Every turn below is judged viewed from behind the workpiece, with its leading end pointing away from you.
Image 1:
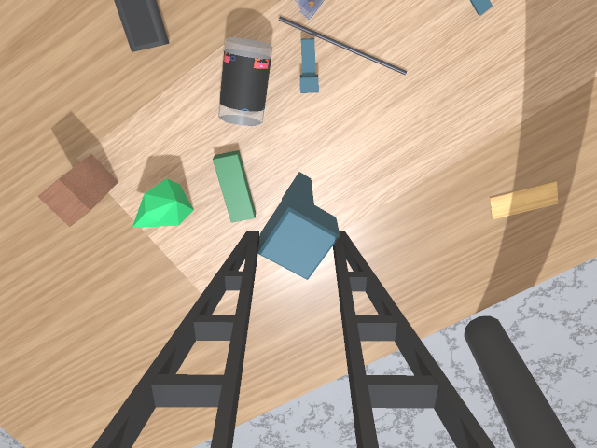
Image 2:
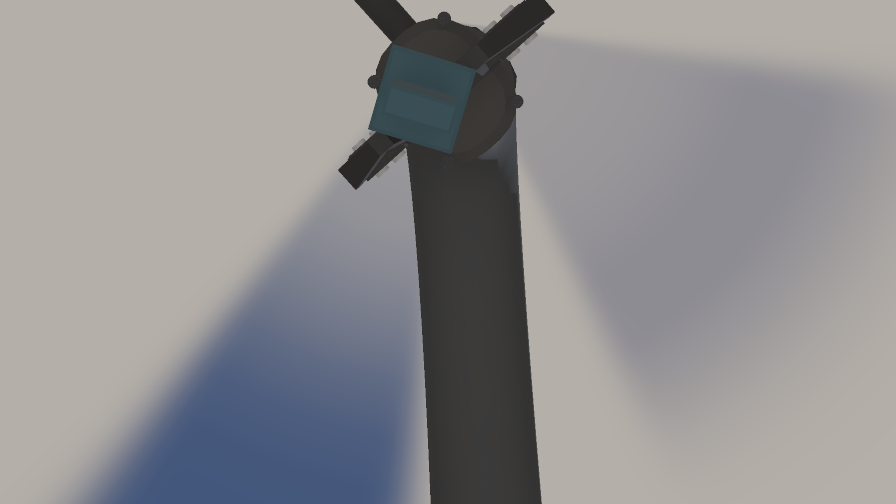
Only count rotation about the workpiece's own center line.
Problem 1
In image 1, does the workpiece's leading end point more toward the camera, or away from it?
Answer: Away
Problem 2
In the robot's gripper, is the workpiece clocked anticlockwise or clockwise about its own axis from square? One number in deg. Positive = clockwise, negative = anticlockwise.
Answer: +32
